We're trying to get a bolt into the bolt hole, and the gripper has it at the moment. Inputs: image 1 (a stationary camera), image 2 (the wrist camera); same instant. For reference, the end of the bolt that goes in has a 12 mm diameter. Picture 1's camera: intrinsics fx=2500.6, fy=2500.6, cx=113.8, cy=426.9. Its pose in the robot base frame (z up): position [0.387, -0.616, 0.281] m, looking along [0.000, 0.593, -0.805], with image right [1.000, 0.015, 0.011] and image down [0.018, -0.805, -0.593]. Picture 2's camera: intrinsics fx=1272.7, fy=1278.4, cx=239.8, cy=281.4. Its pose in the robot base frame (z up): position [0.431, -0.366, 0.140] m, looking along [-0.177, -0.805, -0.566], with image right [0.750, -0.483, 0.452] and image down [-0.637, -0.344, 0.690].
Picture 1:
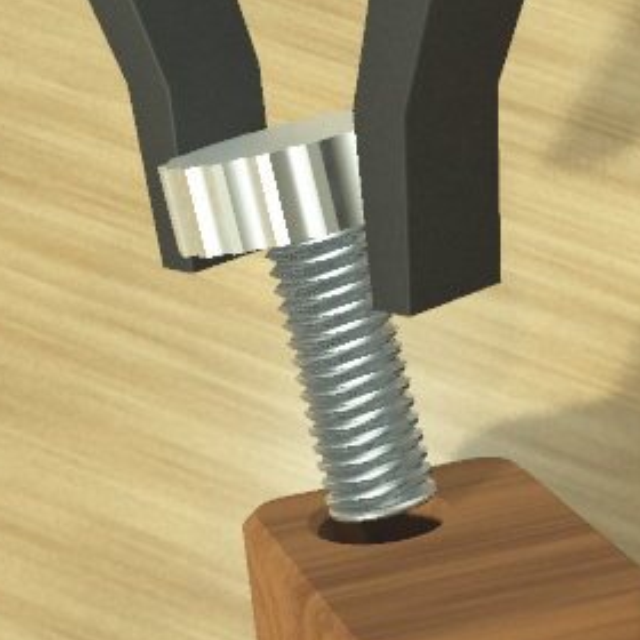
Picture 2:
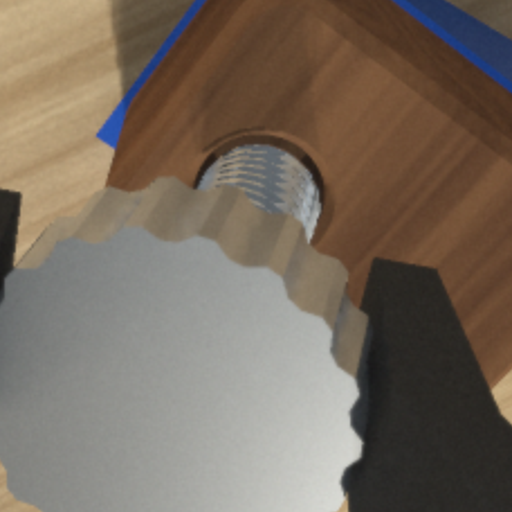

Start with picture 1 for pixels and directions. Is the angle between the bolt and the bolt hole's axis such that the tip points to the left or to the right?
Right
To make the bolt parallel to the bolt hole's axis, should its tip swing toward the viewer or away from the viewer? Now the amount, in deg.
7.1° away
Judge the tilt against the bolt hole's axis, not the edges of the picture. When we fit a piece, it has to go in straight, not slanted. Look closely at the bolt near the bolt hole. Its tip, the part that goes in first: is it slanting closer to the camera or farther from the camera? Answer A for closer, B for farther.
A
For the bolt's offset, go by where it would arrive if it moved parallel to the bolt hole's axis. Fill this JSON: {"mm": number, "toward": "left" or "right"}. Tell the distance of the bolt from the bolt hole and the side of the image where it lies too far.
{"mm": 0.6, "toward": "right"}
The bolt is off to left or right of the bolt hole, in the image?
Right
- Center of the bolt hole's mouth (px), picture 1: (378, 516)
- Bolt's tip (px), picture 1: (383, 505)
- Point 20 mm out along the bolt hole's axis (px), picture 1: (359, 337)
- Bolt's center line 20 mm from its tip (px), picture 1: (339, 323)
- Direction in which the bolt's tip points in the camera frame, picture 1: [0.25, 0.95, 0.19]
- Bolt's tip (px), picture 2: (261, 198)
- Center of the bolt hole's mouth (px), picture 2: (258, 200)
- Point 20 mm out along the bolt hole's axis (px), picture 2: (257, 295)
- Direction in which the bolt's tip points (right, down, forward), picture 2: [0.19, -0.44, 0.88]
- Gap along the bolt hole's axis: 1.1 mm
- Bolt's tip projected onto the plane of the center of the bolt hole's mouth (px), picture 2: (261, 193)
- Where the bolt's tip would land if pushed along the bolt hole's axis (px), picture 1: (384, 514)
